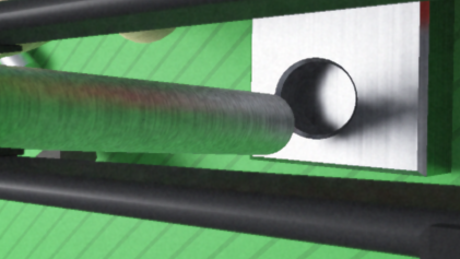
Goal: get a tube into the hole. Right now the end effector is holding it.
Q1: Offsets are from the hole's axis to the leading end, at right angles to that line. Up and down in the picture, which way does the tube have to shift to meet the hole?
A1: Up
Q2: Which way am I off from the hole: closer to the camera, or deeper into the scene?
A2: Deeper into the scene.
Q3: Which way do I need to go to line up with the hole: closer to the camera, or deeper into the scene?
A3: Closer to the camera.
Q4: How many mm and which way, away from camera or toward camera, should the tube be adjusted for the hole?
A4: 6 mm toward the camera.
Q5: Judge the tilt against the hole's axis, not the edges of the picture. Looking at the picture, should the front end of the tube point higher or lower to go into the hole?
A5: higher
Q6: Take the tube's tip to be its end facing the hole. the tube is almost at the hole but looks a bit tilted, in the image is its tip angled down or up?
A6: its tip is angled down.
